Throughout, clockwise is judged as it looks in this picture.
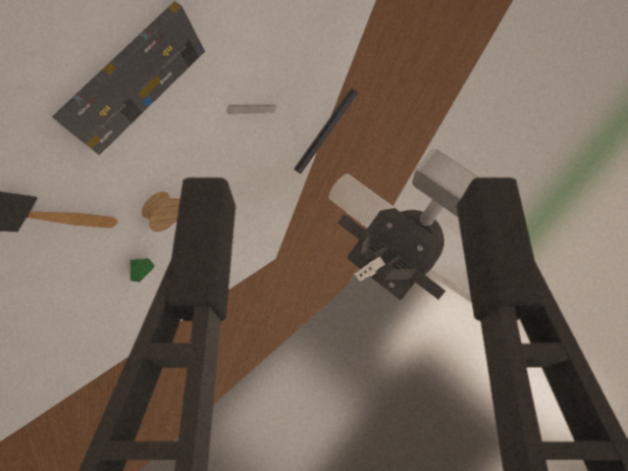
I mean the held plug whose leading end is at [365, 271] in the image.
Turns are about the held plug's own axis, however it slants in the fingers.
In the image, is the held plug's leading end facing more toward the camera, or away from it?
Toward

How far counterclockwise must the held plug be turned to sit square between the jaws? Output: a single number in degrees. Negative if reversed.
17

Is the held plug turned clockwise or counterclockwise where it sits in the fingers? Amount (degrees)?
Clockwise, 17°
